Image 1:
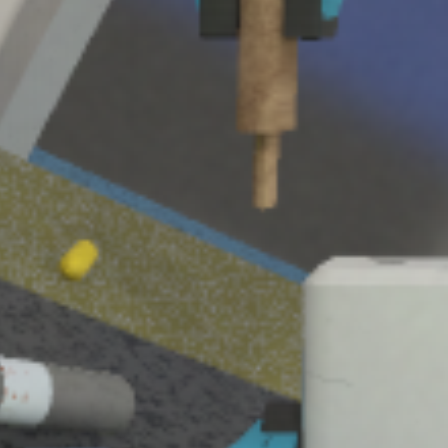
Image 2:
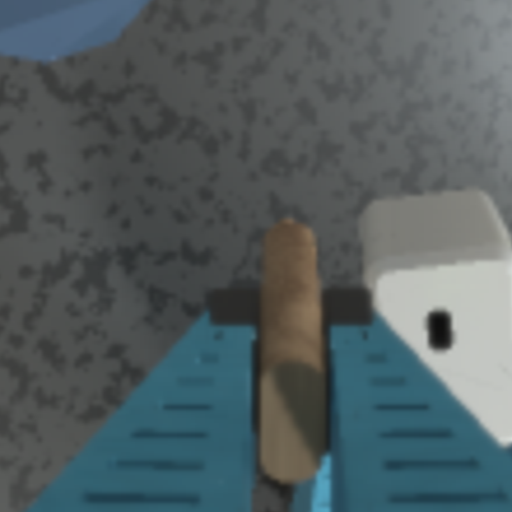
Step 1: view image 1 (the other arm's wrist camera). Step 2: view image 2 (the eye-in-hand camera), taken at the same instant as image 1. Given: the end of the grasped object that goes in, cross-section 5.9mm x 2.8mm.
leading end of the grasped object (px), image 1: (264, 206)
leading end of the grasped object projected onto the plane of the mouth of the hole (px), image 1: (264, 253)
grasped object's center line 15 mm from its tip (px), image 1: (267, 105)
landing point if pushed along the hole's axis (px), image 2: (289, 221)
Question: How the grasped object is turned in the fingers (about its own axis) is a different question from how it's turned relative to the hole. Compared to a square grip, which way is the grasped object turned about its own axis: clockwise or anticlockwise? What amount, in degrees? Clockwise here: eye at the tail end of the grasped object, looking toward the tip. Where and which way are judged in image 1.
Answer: Unclear from this view: probably between 25° clockwise and 3° anticlockwise. A closer look or another angle would help.
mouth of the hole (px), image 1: (391, 261)
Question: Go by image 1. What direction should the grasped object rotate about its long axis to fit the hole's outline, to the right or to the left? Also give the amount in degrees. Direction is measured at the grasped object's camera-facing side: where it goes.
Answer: Unclear from this view: probably between 14° left and 14° right. A closer look or another angle would help.
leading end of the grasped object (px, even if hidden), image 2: (287, 236)
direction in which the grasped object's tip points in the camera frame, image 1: [-0.04, 0.97, 0.22]
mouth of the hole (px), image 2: (439, 330)
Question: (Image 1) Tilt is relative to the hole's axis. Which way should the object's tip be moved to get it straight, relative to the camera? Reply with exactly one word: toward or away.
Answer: toward
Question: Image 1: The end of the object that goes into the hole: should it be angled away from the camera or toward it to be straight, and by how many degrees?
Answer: Toward the camera, 9°
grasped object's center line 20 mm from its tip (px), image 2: (289, 308)
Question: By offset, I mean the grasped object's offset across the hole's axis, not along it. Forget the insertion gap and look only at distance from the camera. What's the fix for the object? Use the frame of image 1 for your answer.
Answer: Move it toward the camera.
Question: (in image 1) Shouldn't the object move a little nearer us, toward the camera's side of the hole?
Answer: Yes
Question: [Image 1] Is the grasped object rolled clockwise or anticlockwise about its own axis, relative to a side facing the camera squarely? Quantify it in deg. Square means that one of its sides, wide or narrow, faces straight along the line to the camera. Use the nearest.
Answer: Hard to tell from this view: probably between 35° clockwise and 14° anticlockwise. A closer look or another angle would help.
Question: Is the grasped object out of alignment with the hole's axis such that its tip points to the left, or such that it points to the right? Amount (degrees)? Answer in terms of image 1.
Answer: 1° left
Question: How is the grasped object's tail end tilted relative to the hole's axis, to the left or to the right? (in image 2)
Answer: right
